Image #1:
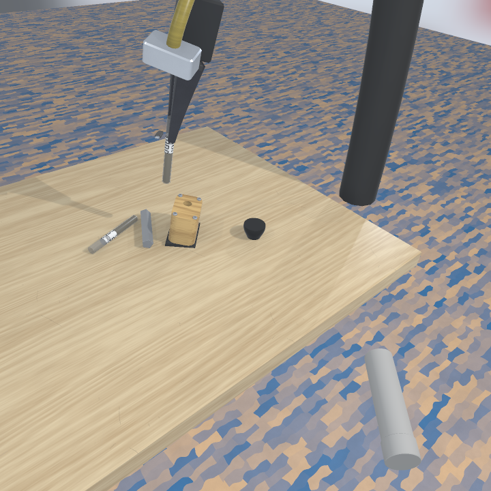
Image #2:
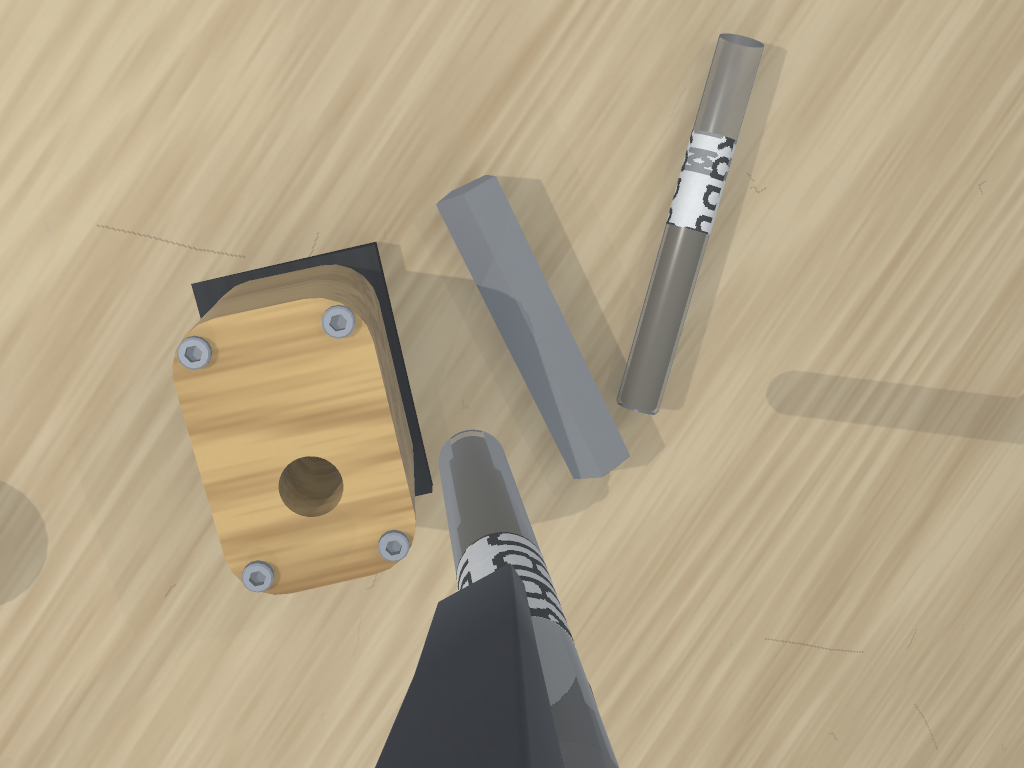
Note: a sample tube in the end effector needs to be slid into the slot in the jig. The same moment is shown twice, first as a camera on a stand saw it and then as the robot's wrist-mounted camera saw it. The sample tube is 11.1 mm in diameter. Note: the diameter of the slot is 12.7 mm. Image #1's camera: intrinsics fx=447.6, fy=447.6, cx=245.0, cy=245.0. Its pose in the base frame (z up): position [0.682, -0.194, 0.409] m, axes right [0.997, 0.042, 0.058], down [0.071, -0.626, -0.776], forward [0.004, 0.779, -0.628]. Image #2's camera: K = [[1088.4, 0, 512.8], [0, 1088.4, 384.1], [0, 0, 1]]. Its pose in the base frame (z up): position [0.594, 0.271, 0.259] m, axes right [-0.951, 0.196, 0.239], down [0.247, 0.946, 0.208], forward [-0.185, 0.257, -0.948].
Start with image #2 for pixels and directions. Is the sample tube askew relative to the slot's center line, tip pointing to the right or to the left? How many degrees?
1 degree left

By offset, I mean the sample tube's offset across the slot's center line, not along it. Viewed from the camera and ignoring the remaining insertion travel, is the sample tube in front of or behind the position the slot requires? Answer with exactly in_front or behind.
in_front

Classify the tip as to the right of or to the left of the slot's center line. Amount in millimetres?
28.5 mm right

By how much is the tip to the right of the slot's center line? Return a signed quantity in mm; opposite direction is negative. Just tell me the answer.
28.5
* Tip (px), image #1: [166, 182]
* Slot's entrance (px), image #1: [187, 203]
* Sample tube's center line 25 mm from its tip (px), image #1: [167, 166]
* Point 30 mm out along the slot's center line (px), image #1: [190, 185]
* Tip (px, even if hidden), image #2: [471, 460]
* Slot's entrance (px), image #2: [311, 486]
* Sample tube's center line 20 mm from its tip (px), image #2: [482, 501]
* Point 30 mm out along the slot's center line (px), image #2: [296, 545]
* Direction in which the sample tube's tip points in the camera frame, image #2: [-0.12, -0.24, 0.96]
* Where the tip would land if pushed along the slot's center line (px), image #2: [460, 405]
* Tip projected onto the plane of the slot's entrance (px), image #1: [163, 202]
